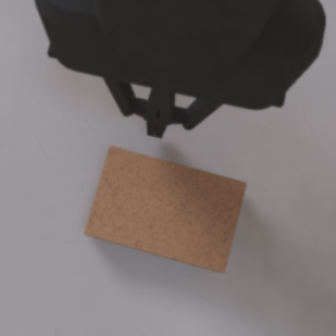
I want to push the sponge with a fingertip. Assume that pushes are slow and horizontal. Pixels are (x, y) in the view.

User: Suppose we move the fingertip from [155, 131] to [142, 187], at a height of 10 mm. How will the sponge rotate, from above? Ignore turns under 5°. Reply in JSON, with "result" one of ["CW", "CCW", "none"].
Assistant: {"result": "CCW"}
